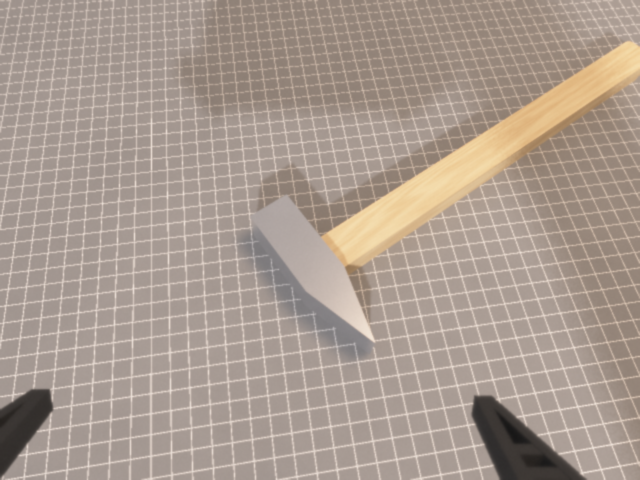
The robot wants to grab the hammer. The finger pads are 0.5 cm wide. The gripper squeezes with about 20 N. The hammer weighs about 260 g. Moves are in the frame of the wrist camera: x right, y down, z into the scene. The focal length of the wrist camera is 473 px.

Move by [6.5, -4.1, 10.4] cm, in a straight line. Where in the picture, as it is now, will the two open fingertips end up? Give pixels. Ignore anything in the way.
[334, 224] and [542, 229]

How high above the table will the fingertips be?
3.4 cm

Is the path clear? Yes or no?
Yes

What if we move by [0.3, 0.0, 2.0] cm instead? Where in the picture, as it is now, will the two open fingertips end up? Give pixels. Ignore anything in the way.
[105, 373] and [459, 379]

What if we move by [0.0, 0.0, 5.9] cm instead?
[150, 341] and [417, 345]

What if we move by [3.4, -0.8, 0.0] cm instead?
[206, 363] and [625, 369]

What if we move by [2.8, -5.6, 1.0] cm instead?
[193, 149] and [573, 157]

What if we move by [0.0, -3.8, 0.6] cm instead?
[66, 224] and [464, 231]

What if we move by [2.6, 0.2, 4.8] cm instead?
[217, 355] and [504, 360]
